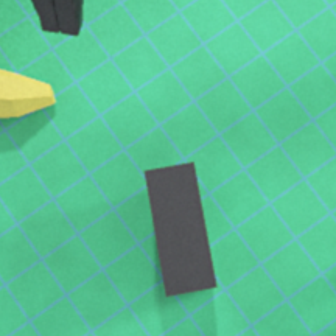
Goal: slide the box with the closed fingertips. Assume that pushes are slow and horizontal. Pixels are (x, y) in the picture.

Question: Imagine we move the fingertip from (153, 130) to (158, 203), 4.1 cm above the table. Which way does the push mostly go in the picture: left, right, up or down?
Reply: down

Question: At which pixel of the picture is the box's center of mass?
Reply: (181, 234)

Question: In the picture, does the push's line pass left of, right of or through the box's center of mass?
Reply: Left of it

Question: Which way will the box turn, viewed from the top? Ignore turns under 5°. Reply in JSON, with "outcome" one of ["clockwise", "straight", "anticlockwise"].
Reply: {"outcome": "anticlockwise"}
